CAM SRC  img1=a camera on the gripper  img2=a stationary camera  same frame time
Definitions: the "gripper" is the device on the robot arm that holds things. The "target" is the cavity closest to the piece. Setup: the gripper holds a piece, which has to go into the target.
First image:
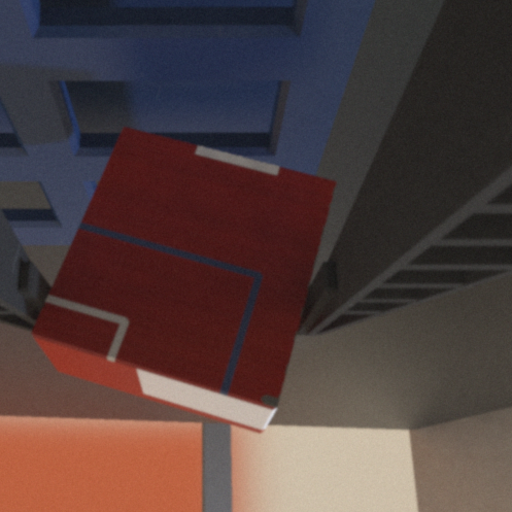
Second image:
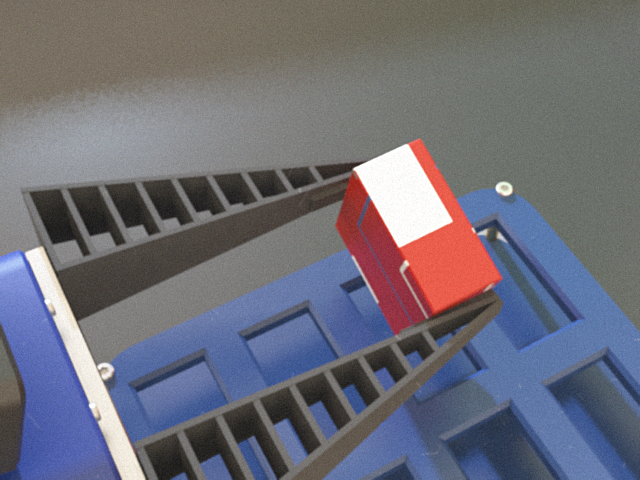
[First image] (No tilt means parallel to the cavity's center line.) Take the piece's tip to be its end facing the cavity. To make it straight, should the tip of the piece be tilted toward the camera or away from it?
The tip should be tilted 4° toward the camera.
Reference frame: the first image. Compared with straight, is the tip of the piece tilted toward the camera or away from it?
The tip is tilted 4° away from the camera.
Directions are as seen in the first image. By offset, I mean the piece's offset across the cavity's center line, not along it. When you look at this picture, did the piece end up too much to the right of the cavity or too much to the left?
right
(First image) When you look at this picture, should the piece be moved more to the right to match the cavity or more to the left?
left
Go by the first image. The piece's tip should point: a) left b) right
a
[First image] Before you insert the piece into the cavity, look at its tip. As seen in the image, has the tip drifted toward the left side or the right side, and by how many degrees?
The right side, 17 degrees
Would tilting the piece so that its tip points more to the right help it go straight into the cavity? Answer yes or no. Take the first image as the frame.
no
